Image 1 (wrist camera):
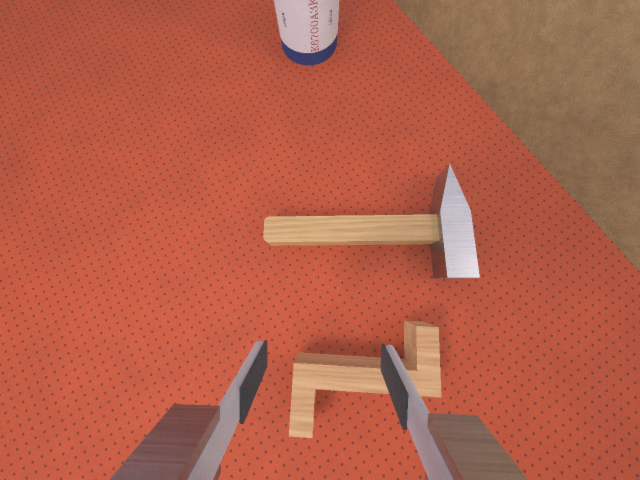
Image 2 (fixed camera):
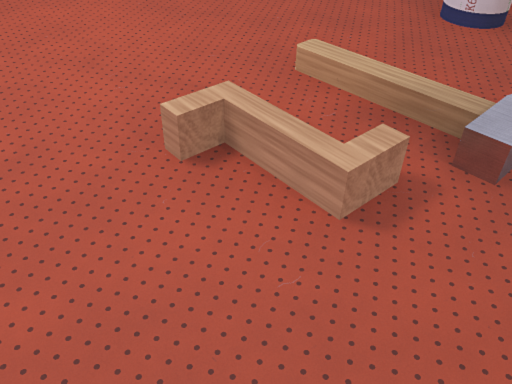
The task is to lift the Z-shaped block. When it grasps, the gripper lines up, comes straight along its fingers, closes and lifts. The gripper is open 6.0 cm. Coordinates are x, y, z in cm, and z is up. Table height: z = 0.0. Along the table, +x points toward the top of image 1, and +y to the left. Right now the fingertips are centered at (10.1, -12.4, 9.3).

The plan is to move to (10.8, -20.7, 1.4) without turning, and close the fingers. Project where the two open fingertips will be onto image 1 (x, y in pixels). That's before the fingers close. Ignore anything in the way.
(385, 319) and (456, 321)

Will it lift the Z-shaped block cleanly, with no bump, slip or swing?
Yes.

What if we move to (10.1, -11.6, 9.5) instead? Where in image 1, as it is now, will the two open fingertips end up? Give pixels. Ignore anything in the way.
(252, 354) and (366, 357)

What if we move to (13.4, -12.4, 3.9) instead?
(285, 290) and (362, 291)

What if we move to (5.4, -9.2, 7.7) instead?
(213, 435) and (319, 439)

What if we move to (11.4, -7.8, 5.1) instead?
(218, 318) and (301, 320)

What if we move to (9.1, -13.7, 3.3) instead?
(302, 345) and (380, 348)

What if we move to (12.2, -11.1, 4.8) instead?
(266, 306) and (347, 309)

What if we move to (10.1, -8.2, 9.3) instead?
(189, 352) and (300, 356)

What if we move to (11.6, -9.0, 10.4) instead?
(197, 326) and (315, 329)
